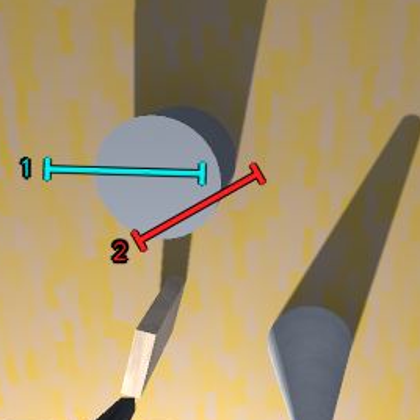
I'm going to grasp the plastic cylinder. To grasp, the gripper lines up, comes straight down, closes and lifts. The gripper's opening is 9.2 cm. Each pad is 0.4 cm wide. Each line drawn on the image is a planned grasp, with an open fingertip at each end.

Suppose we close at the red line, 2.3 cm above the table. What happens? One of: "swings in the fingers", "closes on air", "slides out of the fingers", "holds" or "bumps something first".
slides out of the fingers
